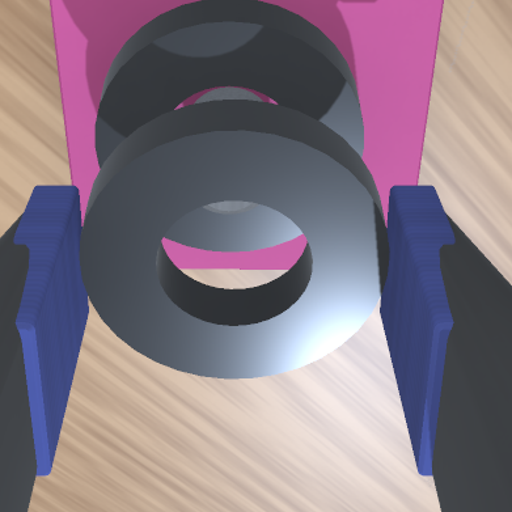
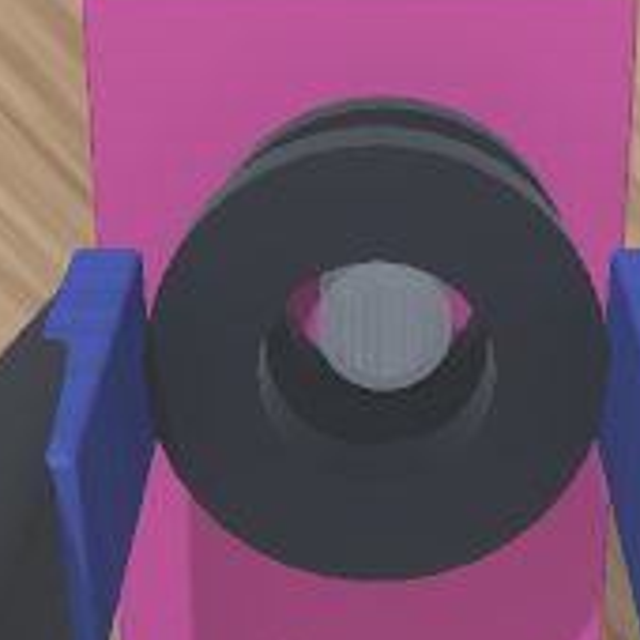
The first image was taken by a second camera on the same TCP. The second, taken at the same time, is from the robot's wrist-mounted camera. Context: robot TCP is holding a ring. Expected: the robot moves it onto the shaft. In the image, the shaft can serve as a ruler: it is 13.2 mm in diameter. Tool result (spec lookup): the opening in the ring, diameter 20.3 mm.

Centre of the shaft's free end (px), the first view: (228, 184)
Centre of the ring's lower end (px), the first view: (234, 230)
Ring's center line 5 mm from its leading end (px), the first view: (234, 252)
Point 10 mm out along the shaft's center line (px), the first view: (227, 227)
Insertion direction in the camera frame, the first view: [0.01, -0.64, 0.77]
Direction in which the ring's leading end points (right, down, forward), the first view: [0.00, -0.61, 0.79]
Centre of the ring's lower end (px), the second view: (376, 344)
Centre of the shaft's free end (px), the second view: (384, 332)
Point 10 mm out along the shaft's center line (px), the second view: (386, 364)
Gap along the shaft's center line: 9 mm
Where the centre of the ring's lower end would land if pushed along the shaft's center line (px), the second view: (375, 317)
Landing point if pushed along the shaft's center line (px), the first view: (234, 193)

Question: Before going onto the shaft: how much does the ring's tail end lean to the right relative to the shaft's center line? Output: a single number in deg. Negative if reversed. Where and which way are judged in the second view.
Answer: 0

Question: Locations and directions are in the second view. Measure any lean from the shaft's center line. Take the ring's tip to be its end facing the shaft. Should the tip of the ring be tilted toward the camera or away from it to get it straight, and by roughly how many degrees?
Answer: Away from the camera, 2°

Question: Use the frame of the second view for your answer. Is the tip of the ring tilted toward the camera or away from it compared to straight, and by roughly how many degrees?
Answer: Toward the camera, 2°

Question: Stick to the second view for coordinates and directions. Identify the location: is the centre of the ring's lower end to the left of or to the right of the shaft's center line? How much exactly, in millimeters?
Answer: Left, 1 mm

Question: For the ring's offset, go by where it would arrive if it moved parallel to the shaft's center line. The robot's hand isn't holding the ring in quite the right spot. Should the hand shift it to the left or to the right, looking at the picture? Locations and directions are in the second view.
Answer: It should shift it to the right.

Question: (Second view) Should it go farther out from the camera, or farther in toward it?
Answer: Farther out from the camera, 2 mm.
